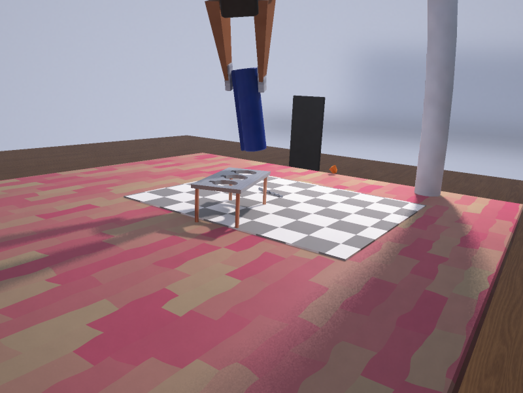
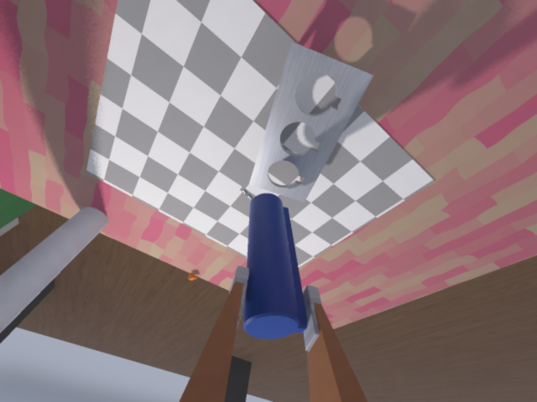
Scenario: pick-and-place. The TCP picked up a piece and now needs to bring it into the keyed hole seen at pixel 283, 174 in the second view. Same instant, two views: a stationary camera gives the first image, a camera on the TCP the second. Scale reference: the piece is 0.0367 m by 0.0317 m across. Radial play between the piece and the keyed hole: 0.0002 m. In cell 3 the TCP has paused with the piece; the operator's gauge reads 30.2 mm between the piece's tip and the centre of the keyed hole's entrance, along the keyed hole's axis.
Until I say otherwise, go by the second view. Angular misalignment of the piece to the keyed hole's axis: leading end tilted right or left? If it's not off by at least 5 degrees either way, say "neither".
left
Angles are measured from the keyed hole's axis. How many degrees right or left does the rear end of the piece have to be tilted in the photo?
9° left.
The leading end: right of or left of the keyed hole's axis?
left
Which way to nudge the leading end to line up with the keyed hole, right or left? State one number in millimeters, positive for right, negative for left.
11
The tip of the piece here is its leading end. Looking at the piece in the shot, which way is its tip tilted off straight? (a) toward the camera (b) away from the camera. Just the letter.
b
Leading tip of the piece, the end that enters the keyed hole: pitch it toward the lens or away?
Toward the lens
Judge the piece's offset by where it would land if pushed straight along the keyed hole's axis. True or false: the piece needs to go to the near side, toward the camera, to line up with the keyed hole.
True
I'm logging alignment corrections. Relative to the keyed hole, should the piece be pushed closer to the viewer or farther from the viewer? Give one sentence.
It should be pushed closer to the viewer.
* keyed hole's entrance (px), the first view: [245, 172]
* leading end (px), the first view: [255, 149]
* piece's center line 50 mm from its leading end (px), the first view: [251, 114]
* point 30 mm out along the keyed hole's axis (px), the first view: [246, 151]
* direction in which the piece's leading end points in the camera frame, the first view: [0.11, 0.96, 0.27]
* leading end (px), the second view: [266, 205]
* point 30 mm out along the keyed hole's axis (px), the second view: [280, 191]
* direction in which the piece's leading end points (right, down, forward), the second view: [-0.05, -0.61, 0.79]
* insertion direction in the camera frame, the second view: [0.11, -0.63, 0.77]
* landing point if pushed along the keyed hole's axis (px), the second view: [270, 188]
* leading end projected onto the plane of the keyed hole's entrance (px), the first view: [254, 170]
